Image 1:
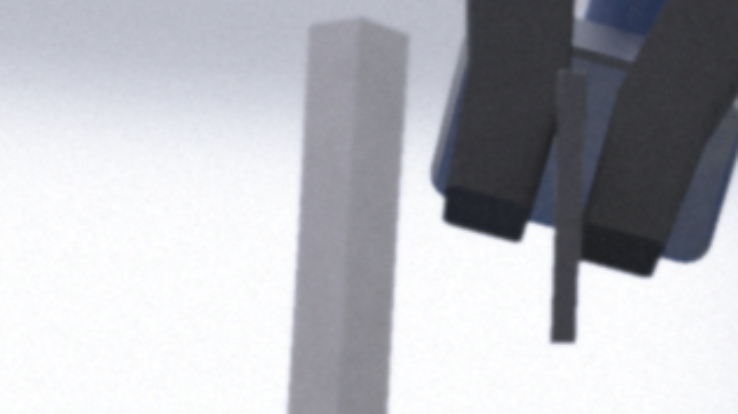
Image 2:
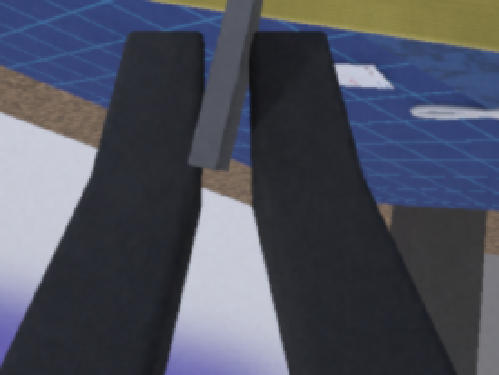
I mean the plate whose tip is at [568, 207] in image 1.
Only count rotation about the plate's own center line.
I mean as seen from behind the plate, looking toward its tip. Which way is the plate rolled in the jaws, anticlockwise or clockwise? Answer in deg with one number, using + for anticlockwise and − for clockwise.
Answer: -13
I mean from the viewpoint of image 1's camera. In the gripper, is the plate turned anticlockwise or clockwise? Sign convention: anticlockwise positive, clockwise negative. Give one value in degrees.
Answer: 13
